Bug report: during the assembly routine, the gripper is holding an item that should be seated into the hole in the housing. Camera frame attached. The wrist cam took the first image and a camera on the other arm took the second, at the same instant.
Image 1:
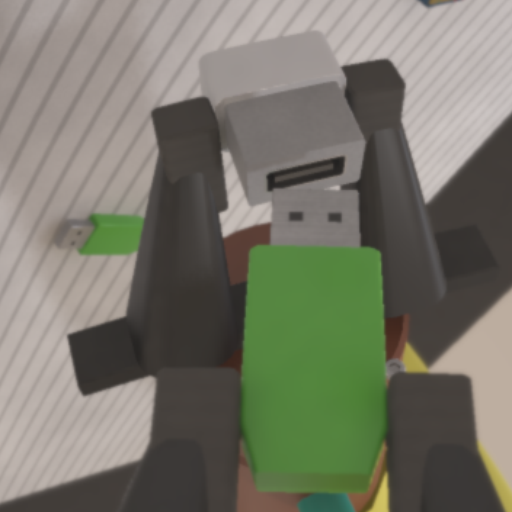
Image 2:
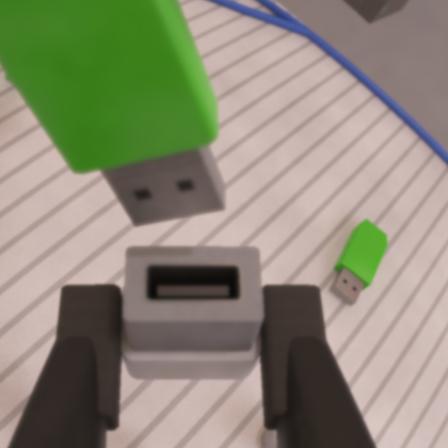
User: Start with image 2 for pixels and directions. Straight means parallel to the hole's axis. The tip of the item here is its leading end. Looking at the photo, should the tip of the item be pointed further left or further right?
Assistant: It should be pointed further left.

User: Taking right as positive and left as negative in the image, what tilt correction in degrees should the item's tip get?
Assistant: -19°

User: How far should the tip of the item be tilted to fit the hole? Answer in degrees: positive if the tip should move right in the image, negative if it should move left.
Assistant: -19°

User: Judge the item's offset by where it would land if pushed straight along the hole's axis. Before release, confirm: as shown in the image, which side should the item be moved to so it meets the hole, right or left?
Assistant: Right

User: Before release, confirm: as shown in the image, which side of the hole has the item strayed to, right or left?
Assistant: Left

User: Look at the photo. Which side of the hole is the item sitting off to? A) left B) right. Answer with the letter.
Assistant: A

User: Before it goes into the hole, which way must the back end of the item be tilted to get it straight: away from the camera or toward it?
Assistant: The back end must be tilted 9° toward the camera.

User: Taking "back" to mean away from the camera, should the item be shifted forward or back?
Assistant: forward

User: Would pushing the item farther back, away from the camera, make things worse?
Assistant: Yes

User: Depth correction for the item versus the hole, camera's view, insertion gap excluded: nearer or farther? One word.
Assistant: nearer
